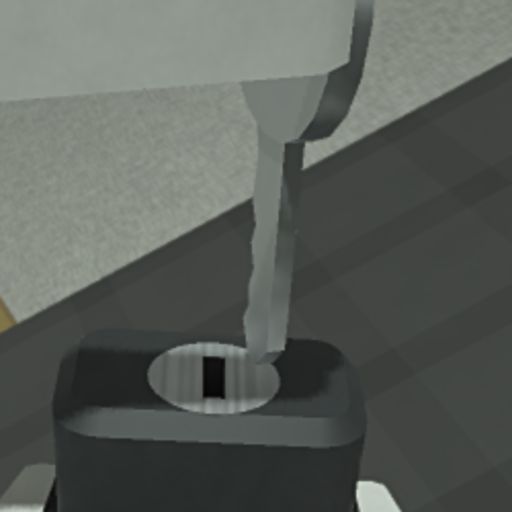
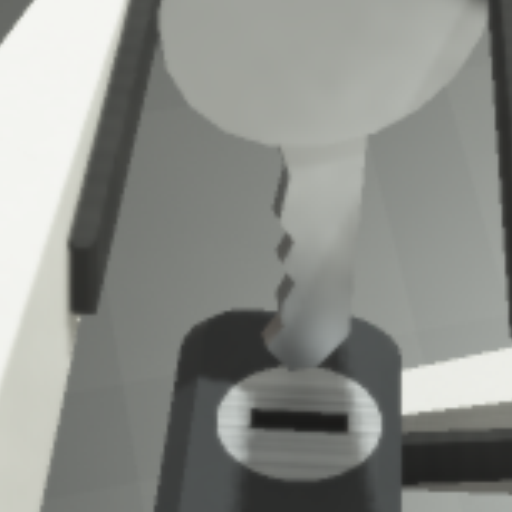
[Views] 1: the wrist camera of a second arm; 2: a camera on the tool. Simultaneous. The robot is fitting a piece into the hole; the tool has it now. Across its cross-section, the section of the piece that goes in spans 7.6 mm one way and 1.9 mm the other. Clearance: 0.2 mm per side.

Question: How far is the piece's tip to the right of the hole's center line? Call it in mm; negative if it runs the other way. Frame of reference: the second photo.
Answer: 0

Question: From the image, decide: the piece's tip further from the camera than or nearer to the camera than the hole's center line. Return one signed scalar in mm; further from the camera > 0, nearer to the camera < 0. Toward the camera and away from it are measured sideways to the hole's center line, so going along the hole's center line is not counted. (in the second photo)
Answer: +5

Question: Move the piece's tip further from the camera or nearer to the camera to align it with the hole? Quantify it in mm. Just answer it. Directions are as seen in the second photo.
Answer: nearer, 5 mm

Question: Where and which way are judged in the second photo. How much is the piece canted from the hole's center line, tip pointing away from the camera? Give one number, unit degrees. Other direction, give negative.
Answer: 0.0

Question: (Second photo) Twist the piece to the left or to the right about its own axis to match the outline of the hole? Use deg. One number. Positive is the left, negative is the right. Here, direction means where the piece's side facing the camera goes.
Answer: +18.5

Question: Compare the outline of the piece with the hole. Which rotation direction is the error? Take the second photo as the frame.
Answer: Counterclockwise

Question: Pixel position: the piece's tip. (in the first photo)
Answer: (260, 357)

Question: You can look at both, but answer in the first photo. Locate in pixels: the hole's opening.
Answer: (214, 377)

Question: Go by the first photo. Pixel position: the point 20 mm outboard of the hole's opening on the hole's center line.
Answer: (224, 190)

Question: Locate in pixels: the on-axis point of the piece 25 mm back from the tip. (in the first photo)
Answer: (280, 111)

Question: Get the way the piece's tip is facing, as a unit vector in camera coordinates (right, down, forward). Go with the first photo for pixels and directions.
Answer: [-0.09, 0.76, 0.65]

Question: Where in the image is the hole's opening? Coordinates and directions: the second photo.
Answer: (299, 421)

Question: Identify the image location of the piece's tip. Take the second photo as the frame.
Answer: (299, 362)

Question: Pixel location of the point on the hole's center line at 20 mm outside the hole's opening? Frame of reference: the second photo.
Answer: (314, 228)

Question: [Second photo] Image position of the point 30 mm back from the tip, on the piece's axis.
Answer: (321, 61)

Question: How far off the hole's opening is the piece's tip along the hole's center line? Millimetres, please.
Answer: 2 mm

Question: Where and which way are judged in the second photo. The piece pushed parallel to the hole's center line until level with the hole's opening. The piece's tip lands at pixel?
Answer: (298, 383)

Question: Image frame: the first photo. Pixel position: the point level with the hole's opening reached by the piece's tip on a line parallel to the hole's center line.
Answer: (258, 377)

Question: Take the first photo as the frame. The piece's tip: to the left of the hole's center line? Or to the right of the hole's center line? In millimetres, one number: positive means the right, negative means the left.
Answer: +5
